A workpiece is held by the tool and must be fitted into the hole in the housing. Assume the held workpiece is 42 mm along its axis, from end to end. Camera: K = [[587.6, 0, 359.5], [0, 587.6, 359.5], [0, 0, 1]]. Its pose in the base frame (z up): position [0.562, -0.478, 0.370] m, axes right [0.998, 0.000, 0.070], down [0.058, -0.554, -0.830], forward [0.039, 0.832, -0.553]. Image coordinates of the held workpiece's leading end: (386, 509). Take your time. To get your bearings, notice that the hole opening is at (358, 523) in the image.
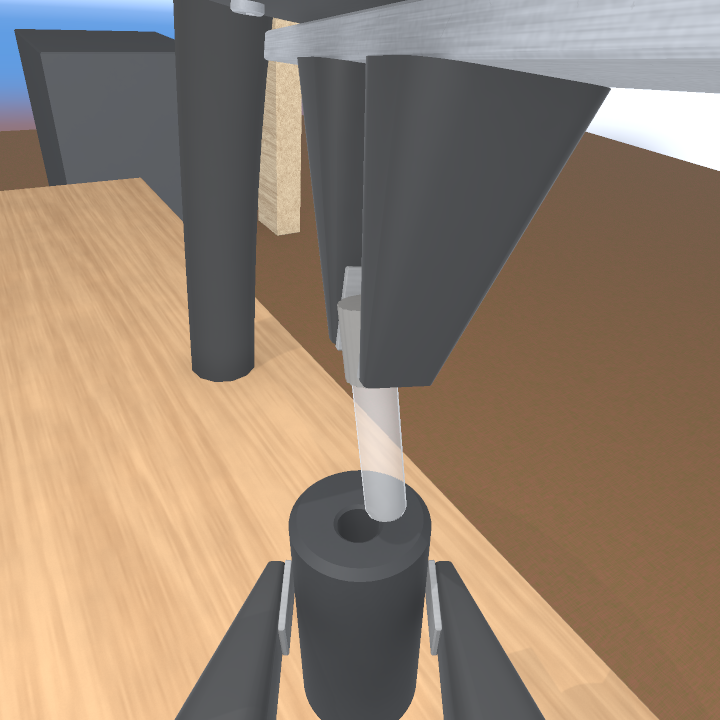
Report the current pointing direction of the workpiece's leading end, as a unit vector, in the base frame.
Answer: [0.16, -0.19, -0.97]
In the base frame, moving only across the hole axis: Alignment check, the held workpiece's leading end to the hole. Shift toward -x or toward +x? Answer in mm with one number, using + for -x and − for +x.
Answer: +5
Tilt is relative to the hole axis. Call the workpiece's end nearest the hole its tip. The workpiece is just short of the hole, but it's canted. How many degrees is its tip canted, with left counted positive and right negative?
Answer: -6°
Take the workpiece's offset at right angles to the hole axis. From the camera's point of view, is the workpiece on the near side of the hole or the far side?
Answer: The near side.
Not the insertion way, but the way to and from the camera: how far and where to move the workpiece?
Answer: 2 mm farther from the camera
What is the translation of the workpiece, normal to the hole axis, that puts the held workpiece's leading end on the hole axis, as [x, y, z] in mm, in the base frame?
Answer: [-5.4, 2.4, -0.4]
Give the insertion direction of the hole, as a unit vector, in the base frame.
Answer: [0.07, -0.01, -1.00]
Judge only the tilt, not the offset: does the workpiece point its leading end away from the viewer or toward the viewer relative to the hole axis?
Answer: Toward
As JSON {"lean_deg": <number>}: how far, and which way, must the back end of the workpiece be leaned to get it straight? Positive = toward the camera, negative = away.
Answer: {"lean_deg": 10}
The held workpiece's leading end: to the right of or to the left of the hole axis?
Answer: Right
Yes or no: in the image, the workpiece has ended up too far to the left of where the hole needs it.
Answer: No
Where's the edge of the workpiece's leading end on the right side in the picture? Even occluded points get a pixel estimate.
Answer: (404, 508)
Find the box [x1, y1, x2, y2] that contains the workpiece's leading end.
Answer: [367, 498, 404, 521]
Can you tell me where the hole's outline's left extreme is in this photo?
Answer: (336, 522)
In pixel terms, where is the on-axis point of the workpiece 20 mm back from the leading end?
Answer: (377, 419)
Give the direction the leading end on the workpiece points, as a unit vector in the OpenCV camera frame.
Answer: [0.09, 0.92, 0.38]
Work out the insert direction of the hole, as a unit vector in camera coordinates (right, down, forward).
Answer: [0.00, 0.84, 0.55]
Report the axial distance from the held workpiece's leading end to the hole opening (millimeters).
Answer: 6 mm
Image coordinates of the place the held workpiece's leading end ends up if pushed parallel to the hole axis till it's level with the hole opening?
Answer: (385, 532)
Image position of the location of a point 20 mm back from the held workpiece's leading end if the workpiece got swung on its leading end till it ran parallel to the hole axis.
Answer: (388, 430)
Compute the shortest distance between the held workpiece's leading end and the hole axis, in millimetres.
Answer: 6 mm
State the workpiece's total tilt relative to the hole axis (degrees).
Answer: 12°
